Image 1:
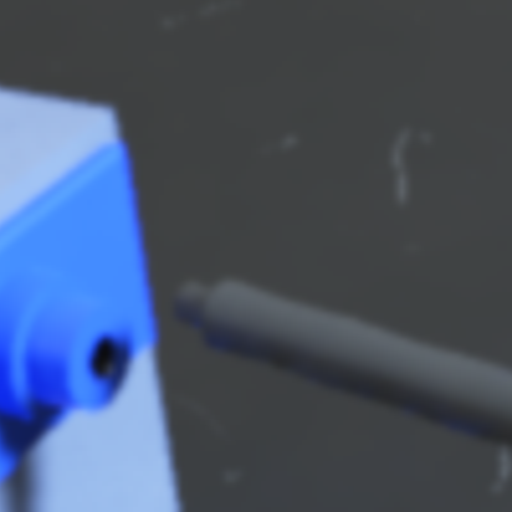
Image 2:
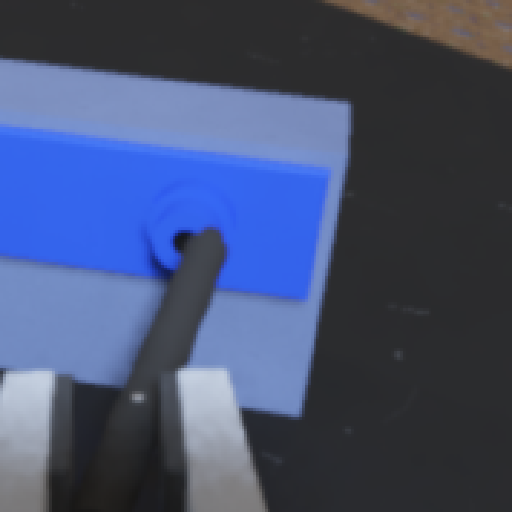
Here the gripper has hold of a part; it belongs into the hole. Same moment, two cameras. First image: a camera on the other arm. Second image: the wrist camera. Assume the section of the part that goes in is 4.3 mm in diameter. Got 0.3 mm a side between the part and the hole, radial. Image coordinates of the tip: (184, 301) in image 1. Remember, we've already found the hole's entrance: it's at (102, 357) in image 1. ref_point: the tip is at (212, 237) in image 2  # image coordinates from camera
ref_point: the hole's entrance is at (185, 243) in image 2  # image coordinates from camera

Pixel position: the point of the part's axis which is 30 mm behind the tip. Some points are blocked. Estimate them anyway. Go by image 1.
(427, 382)
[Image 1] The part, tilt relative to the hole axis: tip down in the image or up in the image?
Up
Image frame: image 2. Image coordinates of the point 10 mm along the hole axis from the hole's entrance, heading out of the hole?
(178, 268)
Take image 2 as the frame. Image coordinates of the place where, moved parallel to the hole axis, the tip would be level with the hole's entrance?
(217, 217)
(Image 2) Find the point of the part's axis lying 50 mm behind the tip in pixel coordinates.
(141, 412)
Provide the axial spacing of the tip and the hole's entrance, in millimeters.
8.1 mm
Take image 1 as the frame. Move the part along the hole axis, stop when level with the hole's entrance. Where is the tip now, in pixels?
(120, 288)
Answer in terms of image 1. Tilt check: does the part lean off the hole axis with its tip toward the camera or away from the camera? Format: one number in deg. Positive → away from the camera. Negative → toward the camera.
1
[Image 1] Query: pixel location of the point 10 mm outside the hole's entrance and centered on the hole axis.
(181, 375)
